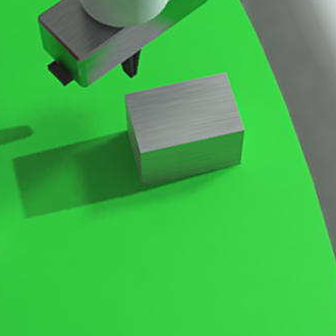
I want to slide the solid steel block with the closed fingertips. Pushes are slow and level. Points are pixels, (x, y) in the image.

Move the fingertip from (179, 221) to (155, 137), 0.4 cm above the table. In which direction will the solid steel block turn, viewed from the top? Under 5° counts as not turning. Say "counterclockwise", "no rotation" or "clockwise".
clockwise
